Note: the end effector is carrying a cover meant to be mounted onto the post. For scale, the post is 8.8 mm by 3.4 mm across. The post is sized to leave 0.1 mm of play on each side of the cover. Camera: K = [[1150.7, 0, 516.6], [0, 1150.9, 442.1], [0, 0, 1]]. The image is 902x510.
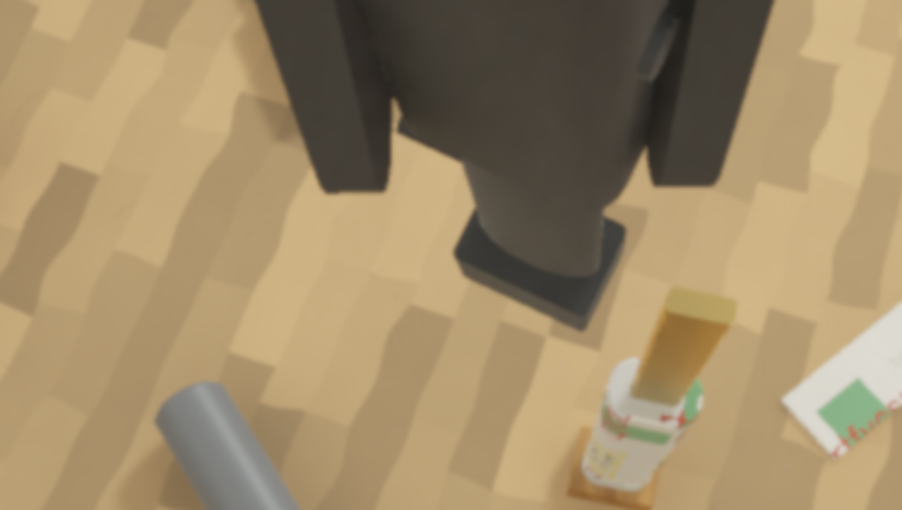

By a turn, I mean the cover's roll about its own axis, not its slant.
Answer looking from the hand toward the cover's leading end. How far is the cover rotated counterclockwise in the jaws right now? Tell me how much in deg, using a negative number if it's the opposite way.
-27
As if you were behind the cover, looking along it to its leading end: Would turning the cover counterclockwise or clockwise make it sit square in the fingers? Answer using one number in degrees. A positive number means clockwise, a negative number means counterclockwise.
-27
